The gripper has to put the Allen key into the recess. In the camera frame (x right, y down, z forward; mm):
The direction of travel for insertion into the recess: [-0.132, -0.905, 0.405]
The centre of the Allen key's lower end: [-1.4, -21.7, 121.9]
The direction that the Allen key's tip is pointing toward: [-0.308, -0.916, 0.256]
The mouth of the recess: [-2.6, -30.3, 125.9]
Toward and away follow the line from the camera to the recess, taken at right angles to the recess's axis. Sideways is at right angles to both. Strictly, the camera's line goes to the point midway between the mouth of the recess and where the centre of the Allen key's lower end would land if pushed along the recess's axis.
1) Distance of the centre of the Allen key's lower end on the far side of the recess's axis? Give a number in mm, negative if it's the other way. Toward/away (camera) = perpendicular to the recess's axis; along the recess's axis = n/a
-0.2
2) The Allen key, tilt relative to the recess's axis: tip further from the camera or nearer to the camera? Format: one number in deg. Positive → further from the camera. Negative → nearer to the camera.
-9
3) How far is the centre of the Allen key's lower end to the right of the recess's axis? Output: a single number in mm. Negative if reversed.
-0.1
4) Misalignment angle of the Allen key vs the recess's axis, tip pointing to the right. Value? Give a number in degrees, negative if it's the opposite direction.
-10
